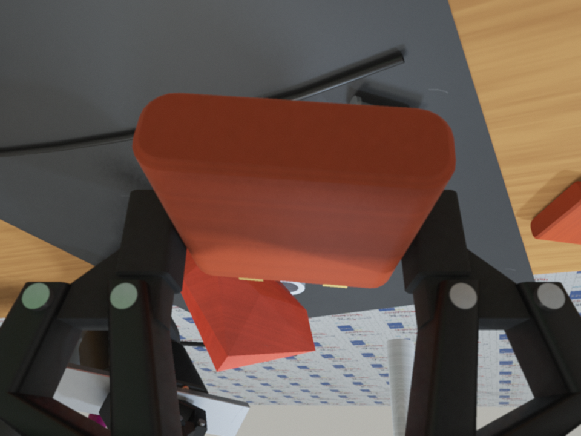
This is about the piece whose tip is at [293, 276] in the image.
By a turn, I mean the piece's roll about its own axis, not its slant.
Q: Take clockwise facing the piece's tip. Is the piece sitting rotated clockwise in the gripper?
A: No
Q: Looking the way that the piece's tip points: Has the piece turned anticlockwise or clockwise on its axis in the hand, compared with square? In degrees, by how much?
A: 5 deg clockwise
